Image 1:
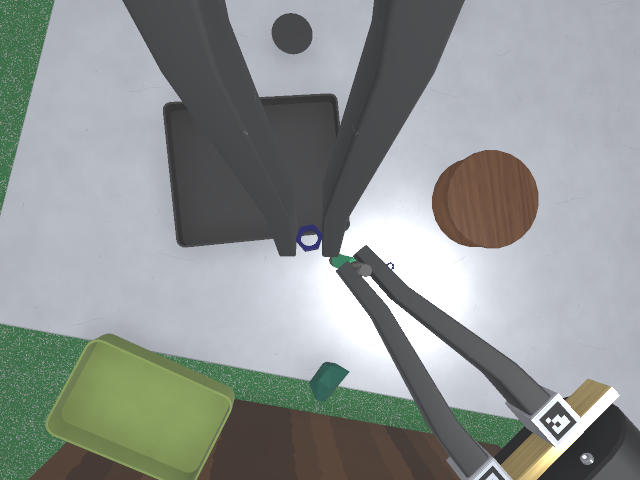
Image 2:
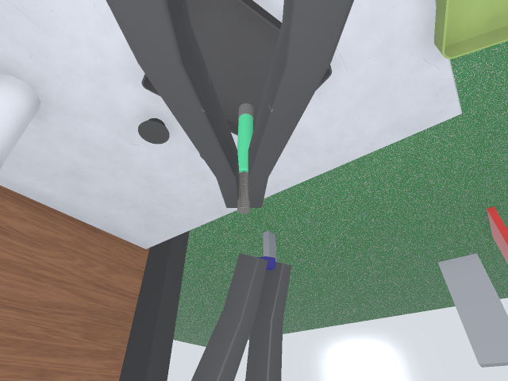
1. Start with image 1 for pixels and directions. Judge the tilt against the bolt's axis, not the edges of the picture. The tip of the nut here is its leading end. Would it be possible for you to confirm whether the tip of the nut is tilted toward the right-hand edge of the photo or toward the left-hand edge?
It is tilted toward the right-hand edge.
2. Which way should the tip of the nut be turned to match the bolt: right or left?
Left
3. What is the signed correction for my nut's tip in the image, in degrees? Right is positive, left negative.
-8°
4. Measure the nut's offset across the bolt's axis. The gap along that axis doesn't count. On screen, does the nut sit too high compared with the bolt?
Yes
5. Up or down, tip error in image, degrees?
Down 11°
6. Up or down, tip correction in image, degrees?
Up 11°
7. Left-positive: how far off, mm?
26.6 mm
